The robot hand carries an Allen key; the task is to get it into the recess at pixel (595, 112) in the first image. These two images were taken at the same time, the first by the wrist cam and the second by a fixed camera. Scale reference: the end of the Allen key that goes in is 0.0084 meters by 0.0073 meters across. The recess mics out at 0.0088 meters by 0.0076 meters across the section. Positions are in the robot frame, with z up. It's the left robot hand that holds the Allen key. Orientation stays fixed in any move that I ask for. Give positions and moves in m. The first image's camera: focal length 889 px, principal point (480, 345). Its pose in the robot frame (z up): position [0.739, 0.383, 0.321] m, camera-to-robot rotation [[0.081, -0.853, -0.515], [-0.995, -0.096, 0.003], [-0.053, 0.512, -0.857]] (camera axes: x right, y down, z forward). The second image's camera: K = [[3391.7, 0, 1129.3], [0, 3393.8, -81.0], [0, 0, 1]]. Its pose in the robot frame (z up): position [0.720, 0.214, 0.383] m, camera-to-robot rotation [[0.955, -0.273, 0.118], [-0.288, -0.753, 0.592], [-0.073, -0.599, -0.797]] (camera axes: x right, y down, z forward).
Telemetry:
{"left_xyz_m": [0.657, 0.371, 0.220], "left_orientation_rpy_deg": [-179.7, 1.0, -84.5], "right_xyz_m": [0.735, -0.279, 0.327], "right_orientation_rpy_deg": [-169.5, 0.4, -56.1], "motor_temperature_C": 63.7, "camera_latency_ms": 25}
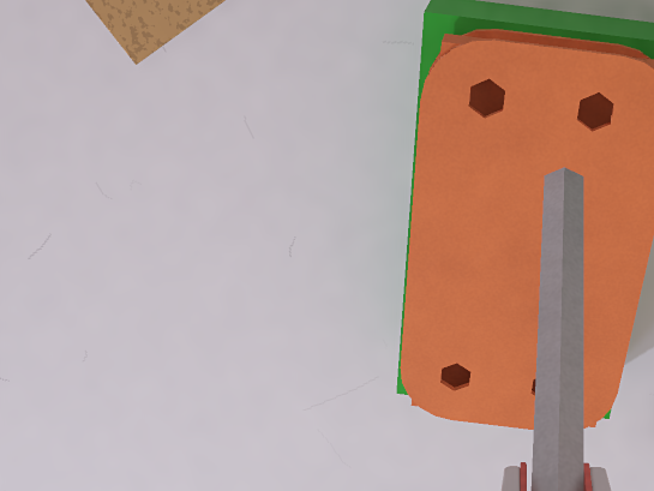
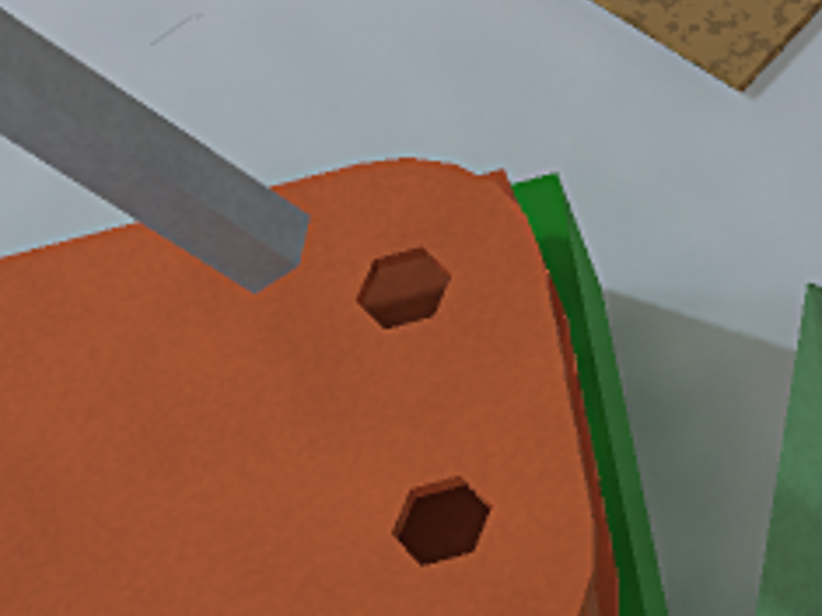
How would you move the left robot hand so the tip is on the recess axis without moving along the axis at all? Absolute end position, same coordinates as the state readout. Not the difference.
[0.661, 0.363, 0.220]
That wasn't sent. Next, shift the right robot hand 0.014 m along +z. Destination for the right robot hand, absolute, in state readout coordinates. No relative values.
[0.735, -0.279, 0.341]
